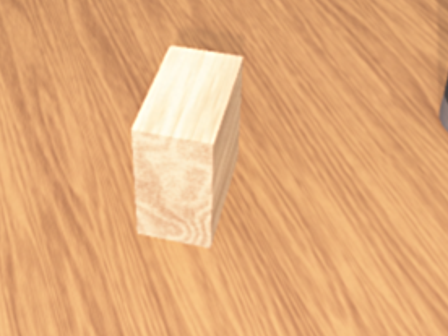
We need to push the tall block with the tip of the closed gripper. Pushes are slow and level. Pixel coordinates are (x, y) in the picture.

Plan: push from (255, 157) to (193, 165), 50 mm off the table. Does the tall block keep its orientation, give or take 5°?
No.

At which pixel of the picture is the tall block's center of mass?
(190, 145)

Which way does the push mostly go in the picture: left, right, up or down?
left
